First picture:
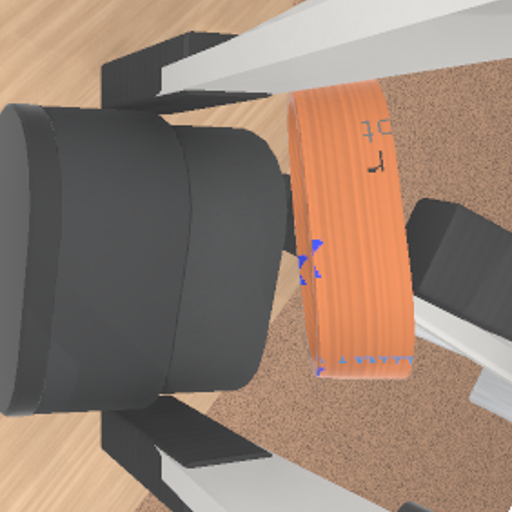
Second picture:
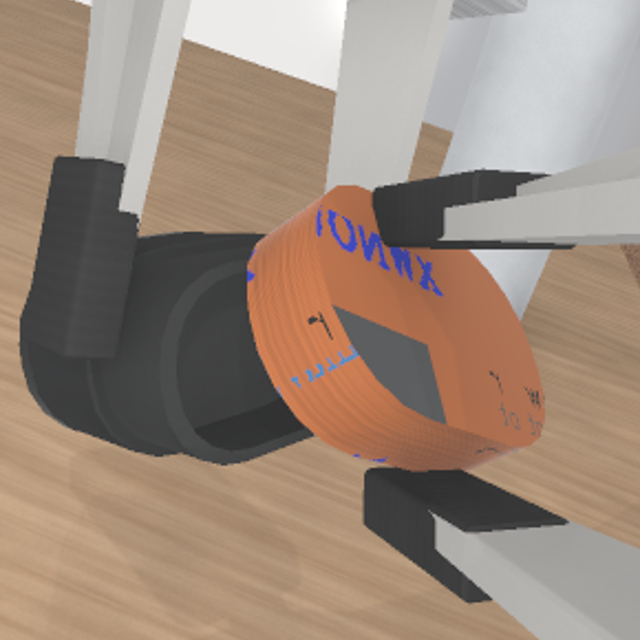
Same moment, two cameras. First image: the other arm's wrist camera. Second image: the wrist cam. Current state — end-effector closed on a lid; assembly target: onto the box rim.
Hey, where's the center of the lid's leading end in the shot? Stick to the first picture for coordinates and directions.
[300, 229]

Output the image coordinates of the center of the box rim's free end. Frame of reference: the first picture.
[226, 258]

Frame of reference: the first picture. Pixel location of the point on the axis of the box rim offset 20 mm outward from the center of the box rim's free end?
[320, 258]

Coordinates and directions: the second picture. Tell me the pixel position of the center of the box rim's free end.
[284, 350]

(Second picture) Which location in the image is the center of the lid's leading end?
[371, 353]

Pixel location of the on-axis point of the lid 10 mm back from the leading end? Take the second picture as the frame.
[420, 327]

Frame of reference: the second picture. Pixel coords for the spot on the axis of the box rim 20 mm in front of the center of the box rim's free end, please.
[372, 365]

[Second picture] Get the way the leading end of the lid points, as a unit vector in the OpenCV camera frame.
[-0.71, 0.47, 0.53]

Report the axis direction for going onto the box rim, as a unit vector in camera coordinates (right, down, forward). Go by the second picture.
[-0.67, -0.02, 0.74]

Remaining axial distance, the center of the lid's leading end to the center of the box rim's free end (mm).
14.5 mm

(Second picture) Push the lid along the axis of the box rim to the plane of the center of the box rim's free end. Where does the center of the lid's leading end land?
[309, 344]

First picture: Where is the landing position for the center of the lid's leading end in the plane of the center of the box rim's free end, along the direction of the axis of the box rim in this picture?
[231, 228]

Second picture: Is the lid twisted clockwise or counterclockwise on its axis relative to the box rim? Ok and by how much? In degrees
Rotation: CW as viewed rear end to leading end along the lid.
Clockwise, 26 degrees

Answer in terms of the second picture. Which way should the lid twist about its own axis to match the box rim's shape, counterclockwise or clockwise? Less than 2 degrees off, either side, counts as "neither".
Counterclockwise

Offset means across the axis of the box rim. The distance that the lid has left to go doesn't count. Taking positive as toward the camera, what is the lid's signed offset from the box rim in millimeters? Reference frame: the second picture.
-5.5 mm

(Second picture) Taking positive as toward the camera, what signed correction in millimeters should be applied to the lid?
+5.5 mm

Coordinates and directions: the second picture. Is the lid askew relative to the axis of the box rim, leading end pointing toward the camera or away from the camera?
Toward

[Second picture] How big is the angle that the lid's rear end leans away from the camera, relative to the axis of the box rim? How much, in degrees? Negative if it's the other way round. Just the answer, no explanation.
5

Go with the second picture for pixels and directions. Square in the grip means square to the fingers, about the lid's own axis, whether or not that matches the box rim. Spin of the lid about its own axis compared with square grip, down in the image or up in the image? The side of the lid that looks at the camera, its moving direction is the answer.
Up

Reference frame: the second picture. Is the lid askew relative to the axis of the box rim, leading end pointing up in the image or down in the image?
Down

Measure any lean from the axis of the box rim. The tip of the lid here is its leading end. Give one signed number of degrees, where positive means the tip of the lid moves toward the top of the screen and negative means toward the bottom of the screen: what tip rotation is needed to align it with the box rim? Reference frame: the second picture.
31
